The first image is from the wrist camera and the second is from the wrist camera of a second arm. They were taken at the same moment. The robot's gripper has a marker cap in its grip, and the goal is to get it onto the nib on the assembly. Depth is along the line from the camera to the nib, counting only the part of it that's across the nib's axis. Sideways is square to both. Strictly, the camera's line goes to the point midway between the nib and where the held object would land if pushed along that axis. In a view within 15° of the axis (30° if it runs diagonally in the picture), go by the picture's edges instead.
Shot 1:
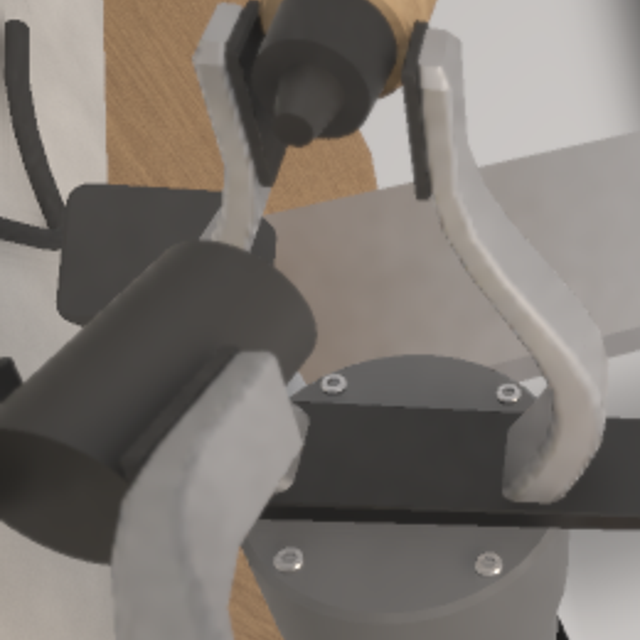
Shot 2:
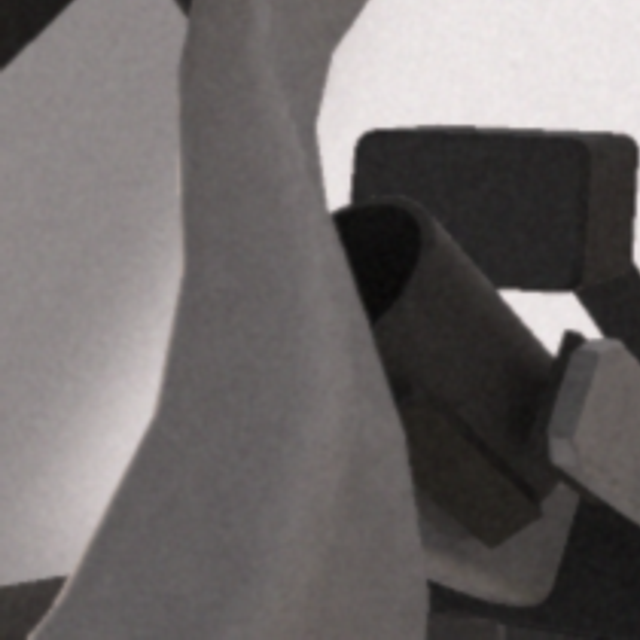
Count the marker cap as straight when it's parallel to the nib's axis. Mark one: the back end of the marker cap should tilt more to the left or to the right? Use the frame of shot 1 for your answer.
right
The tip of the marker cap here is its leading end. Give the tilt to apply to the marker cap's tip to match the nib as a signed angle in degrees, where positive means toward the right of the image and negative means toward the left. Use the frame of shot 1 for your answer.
-12.5°
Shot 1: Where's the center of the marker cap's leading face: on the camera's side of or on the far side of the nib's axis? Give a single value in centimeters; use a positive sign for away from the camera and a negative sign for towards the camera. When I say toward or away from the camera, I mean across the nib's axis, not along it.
1.6
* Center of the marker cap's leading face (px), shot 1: (238,306)
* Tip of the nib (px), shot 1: (292,130)
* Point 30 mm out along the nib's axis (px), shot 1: (204,311)
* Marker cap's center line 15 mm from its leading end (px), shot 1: (158,395)
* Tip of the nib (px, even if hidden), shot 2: (297,51)
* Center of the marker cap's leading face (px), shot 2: (333,280)
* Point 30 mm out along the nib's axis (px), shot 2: (399,263)
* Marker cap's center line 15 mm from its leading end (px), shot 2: (425,371)
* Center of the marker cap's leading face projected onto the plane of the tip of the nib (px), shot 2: (281,184)
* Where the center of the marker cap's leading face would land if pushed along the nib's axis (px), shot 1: (269,239)
